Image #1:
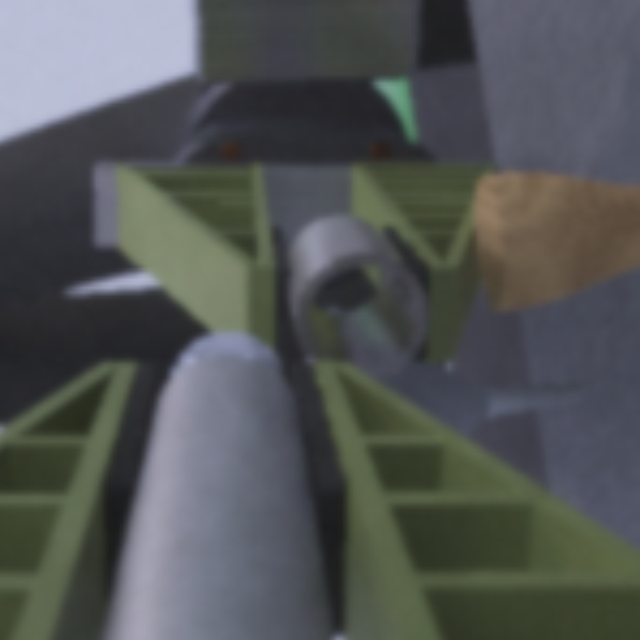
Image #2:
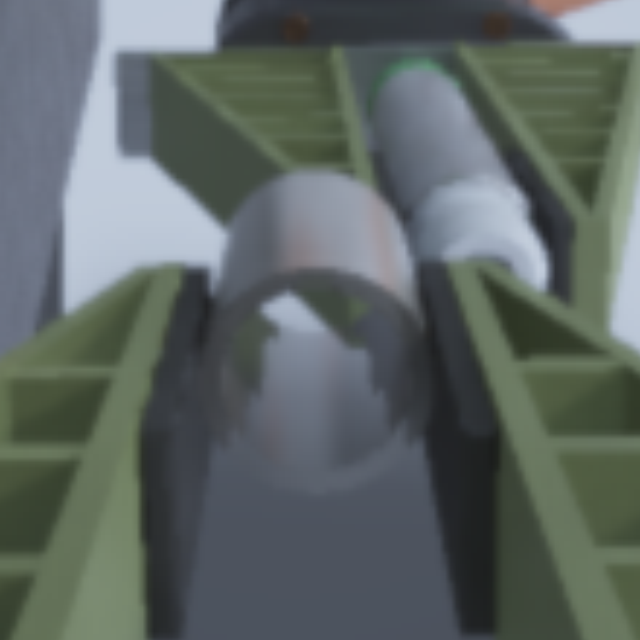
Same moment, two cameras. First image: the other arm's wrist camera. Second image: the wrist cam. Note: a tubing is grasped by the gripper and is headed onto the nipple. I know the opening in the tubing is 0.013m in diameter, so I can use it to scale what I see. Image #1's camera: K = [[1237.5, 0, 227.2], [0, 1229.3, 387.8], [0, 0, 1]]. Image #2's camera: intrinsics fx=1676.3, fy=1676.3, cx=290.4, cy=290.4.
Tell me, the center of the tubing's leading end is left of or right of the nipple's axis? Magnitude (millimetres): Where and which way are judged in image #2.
15.9 mm left
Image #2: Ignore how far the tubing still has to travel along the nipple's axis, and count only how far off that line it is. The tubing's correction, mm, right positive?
15.9 mm
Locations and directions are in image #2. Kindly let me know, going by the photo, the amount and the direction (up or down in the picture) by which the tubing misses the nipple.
Up, 4.6 mm
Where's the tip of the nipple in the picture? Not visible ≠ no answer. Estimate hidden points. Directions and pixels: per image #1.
x=229, y=378
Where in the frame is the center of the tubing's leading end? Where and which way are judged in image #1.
x=362, y=318
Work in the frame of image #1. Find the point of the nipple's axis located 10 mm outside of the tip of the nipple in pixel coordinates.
x=230, y=357
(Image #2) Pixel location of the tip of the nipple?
x=484, y=284
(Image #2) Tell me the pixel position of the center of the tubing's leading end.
x=314, y=261
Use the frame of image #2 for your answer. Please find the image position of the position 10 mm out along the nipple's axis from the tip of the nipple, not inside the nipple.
x=496, y=313
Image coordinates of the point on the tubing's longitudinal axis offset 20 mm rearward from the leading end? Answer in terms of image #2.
x=315, y=324
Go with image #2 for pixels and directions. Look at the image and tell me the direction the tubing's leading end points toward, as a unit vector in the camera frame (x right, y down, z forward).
[0.01, -0.26, 0.97]
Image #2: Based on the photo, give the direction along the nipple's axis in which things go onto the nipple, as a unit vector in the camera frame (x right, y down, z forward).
[0.01, -0.26, 0.97]
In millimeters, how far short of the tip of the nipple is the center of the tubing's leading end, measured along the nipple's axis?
9.4 mm
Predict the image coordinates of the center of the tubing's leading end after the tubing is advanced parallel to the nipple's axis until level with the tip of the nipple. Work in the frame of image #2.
x=314, y=236
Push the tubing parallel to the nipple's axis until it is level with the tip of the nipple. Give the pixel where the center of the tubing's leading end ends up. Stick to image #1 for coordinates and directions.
x=370, y=336
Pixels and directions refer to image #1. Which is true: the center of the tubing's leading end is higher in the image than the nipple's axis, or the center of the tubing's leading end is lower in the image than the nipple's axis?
Higher
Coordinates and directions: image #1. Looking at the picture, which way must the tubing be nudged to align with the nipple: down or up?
Down
